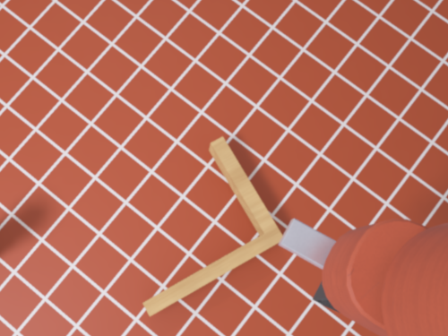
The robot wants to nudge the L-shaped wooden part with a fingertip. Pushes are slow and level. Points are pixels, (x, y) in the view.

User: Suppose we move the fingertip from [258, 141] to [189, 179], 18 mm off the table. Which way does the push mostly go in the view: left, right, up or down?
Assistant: left

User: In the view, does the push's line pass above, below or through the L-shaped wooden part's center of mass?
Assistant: Above it

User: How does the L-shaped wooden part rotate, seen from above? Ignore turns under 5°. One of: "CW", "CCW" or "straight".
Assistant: CCW
